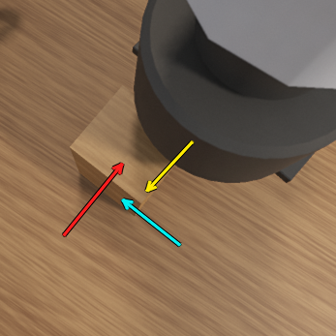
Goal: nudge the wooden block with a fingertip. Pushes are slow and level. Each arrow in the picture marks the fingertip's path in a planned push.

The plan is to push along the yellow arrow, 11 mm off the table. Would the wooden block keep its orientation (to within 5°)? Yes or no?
No
